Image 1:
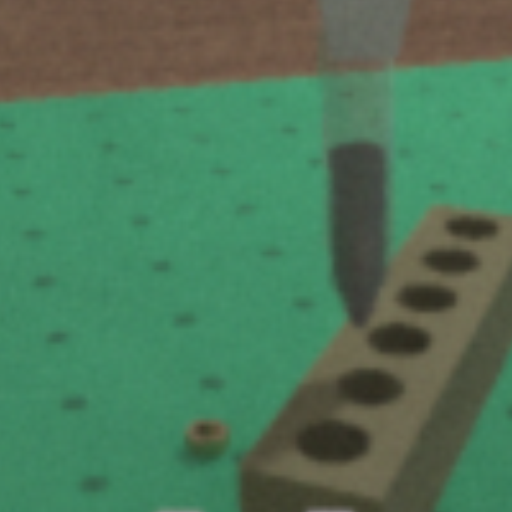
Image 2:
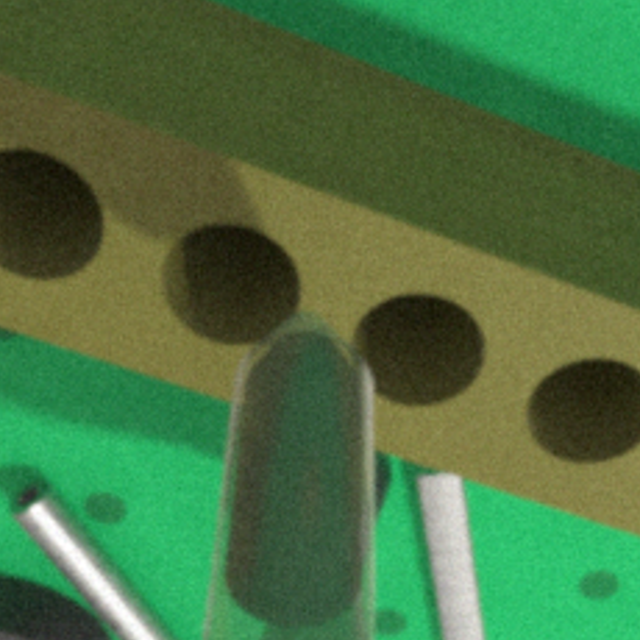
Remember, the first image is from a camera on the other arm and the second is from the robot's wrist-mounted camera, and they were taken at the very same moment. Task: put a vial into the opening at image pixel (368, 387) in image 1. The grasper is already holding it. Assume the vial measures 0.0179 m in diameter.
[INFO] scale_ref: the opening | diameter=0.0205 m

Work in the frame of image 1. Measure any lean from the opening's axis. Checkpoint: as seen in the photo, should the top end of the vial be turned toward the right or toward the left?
right
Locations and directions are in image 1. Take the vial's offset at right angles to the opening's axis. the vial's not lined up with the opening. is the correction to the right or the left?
to the right
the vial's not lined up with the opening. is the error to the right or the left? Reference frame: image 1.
to the left
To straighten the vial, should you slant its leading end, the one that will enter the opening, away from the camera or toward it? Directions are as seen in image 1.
away
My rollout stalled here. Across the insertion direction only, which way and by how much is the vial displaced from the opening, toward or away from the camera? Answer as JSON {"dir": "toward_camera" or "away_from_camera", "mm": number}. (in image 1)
{"dir": "away_from_camera", "mm": 11.9}
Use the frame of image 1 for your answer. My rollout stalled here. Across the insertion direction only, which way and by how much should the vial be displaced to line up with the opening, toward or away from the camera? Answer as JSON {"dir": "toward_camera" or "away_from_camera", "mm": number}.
{"dir": "toward_camera", "mm": 11.9}
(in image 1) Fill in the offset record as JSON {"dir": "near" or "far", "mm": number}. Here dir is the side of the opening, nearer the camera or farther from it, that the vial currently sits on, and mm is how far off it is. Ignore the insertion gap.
{"dir": "far", "mm": 11.9}
